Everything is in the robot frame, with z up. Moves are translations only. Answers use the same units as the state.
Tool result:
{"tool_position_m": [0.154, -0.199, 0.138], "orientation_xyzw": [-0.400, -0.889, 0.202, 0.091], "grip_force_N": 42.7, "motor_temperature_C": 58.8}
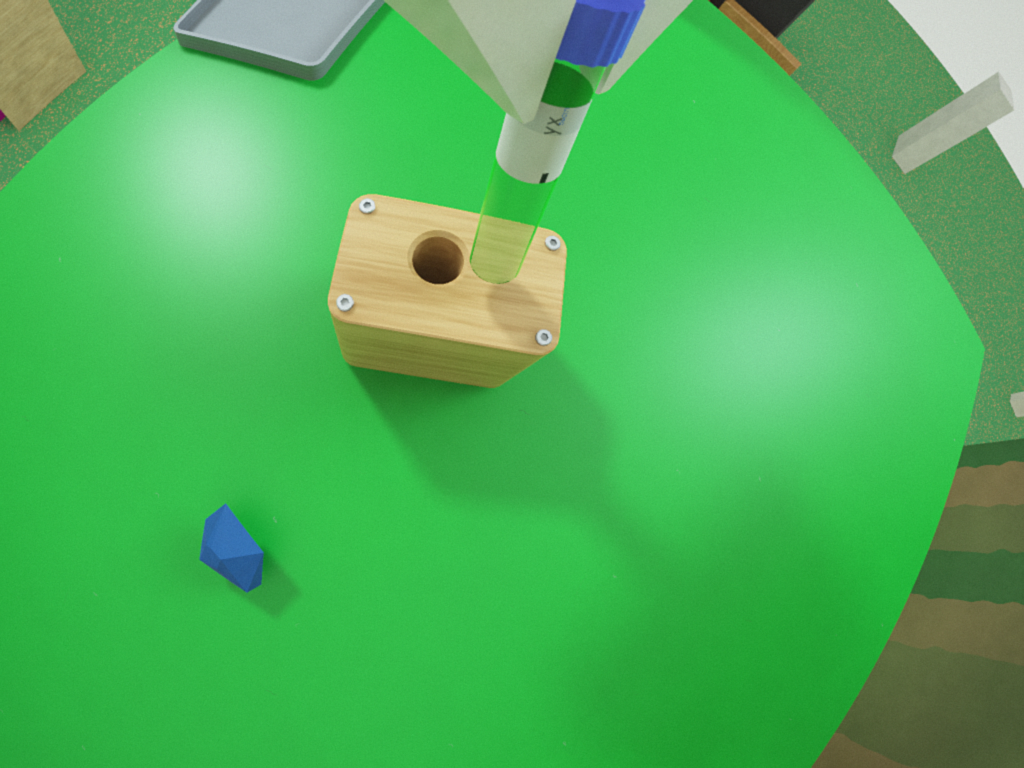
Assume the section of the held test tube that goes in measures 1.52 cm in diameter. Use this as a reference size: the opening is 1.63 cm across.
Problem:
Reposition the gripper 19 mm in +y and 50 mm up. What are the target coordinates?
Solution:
[0.154, -0.180, 0.188]
